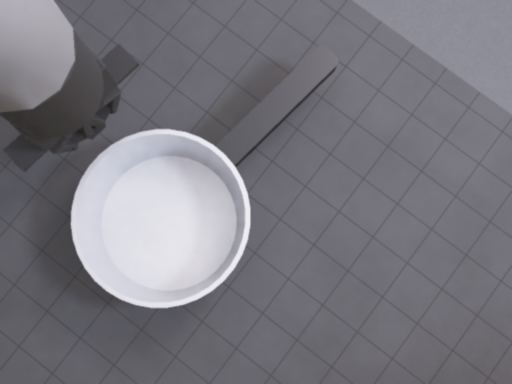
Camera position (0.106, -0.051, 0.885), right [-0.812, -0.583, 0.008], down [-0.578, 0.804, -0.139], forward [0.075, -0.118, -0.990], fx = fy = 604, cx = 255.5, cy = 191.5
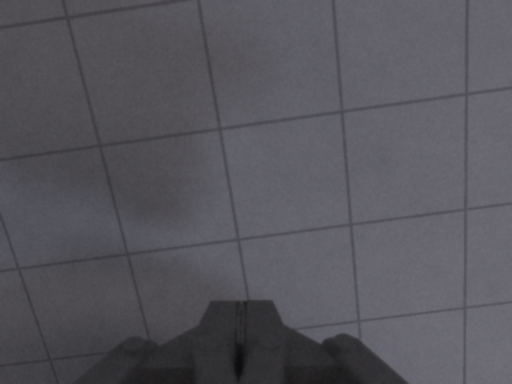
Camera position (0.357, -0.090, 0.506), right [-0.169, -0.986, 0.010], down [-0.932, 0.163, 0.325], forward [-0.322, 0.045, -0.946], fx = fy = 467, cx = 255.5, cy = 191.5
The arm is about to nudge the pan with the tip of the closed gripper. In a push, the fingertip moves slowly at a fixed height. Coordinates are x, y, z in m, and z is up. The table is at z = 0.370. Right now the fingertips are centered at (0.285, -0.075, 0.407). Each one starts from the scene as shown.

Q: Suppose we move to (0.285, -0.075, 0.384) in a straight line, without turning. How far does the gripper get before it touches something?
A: All the way

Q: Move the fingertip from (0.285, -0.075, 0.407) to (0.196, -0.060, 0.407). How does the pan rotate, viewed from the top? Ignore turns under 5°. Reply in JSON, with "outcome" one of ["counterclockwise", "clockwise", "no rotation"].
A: {"outcome": "no rotation"}

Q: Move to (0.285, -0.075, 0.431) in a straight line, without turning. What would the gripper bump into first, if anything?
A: Nothing
